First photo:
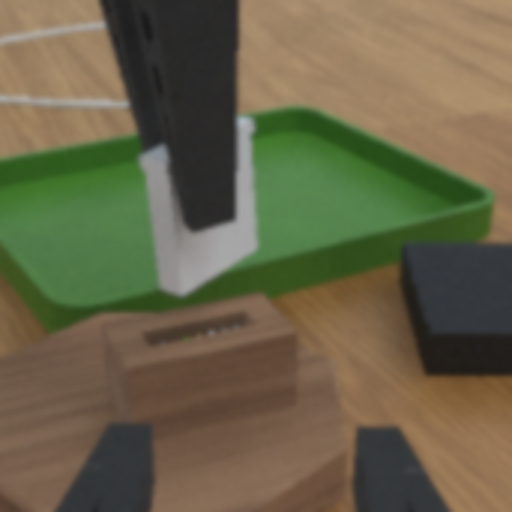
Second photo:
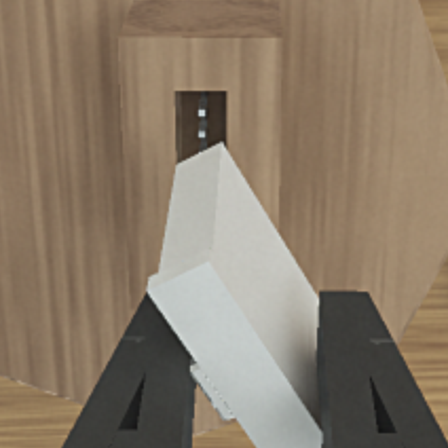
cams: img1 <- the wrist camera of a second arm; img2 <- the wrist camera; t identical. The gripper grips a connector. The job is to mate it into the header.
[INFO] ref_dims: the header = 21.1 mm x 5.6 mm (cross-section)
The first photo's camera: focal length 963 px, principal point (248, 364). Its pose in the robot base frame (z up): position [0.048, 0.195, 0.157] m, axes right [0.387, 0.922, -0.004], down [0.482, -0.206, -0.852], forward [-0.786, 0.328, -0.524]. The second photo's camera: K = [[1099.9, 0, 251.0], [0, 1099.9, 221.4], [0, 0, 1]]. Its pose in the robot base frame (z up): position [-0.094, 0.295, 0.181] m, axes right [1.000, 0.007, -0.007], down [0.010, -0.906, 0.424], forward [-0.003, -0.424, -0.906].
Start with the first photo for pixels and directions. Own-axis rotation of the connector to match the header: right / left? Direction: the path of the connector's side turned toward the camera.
Left

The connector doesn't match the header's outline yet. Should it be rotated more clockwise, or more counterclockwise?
It should be rotated more clockwise.

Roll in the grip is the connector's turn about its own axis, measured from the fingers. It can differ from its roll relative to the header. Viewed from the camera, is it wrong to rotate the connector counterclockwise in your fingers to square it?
Yes

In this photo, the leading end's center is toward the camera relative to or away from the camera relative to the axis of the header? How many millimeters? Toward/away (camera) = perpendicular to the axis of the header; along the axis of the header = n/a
Toward, 5 mm

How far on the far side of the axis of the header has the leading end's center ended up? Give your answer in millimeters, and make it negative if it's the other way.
-5

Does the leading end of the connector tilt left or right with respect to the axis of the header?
Right

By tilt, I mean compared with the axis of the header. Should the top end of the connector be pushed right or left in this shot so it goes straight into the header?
Right.

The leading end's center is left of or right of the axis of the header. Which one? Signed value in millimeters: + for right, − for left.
2

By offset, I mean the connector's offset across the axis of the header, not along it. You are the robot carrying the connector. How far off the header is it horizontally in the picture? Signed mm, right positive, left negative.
+2 mm

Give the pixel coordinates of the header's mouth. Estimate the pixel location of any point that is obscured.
(199, 328)

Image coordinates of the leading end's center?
(210, 269)

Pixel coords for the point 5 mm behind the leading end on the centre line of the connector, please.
(208, 243)

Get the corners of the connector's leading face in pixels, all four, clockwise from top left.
(160, 290), (235, 244), (257, 250), (182, 297)

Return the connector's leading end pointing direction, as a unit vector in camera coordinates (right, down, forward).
[0.06, 0.84, 0.54]

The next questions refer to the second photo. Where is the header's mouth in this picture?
(201, 181)

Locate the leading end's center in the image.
(251, 234)

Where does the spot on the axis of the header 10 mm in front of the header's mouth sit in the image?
(197, 219)

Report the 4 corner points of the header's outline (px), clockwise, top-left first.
(174, 90), (226, 91), (227, 266), (178, 265)

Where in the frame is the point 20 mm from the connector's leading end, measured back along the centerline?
(248, 352)

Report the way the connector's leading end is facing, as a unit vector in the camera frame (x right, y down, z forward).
[0.01, -0.48, 0.88]

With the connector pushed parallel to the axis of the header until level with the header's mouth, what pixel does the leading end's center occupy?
(252, 177)

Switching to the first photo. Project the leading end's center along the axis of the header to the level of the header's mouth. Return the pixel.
(212, 342)

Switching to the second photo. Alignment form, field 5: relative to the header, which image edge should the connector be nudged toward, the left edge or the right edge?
Left edge

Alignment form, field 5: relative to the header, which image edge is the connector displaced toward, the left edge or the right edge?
Right edge
